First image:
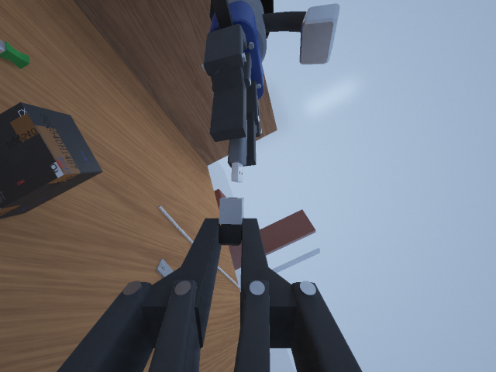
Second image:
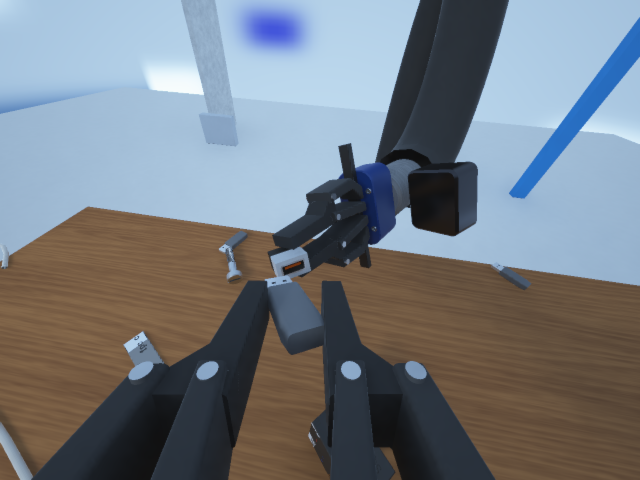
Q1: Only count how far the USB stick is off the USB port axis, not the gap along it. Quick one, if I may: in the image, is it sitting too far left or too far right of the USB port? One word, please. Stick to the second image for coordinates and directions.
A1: left
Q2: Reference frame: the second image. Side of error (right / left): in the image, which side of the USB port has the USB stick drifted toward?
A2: Left
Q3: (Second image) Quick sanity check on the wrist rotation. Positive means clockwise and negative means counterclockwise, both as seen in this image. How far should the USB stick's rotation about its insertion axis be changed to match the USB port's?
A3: -11°
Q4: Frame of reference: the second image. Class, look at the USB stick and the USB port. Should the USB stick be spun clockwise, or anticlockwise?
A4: anticlockwise
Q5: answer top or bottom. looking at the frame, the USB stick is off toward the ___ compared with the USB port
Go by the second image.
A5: bottom
